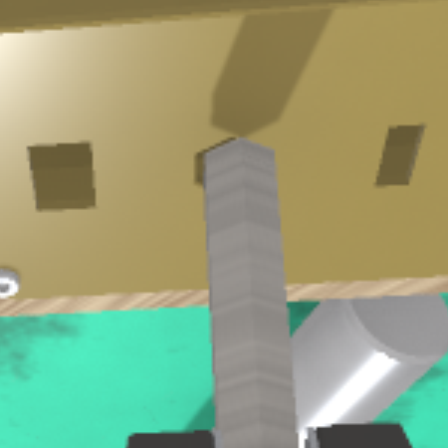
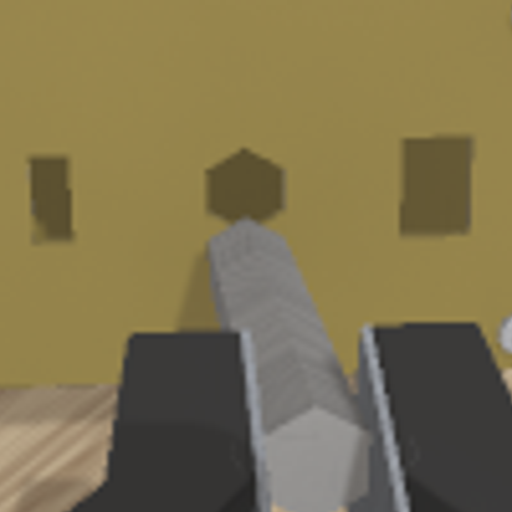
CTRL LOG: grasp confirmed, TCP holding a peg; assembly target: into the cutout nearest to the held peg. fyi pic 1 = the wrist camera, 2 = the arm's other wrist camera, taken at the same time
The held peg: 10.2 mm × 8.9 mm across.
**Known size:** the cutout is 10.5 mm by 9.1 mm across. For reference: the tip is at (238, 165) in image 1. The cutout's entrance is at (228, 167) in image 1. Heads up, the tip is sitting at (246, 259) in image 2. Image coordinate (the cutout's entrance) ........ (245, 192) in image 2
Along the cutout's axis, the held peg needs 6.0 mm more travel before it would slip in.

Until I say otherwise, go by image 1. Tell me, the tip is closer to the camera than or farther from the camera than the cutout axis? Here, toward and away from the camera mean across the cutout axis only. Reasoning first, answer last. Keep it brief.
Image 1: tip at (238, 165), cutout at (228, 167)
Image 2: tip at (246, 259), cutout at (245, 192)
Let g be the gap along the axis, d the offset away from image 1's camera, and s the offset to the right in image 1
s ≈ 1.2 mm
In image 1 it looks -0.1 mm out along the axis: 0.72 g + 0.7 d = -0.1
In image 2 it looks 7.6 mm out along the axis: 0.31 g - 0.95 d - 0.11 s = 7.6
Solving: g = 5.9 mm, d = -6.2 mm
Answer: Closer
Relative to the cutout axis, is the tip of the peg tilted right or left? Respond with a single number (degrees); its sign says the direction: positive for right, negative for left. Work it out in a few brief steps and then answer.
Tip at (238, 165)
30 mm back along its center line: (251, 362)
If it were straight, that would be at (256, 354)
The difference has a component of 6.2 px left
At about 8.58 px/mm, that's 6.2 / 8.58 = 0.7 mm
Its tail end leans asin(0.7 / 30) = 1° that way, so its tip points right
Answer: 1
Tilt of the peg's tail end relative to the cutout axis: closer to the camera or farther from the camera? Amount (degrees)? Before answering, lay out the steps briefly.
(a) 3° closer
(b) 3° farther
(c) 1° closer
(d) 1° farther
If it were straight, the peg would be seen about 46° from end-on
It's seen about 49° from end-on
Its tail end leans 49 - 46 = 3° farther from the camera, so its tip points closer to the camera
Answer: b
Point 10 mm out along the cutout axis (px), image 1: (234, 222)
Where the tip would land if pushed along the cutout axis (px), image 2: (242, 242)
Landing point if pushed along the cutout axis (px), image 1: (234, 132)
